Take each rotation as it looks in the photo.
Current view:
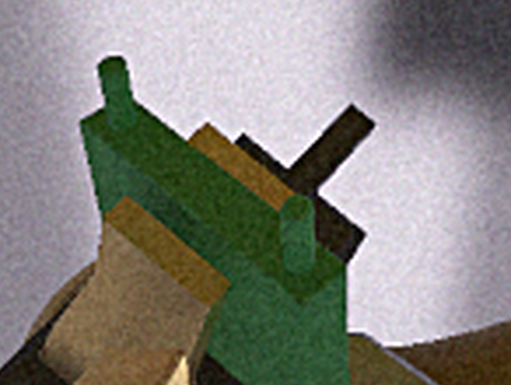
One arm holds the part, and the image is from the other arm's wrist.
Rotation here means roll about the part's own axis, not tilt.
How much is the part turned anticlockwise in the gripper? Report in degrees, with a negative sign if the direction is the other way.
-6

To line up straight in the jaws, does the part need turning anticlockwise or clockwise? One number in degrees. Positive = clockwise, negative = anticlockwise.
-6
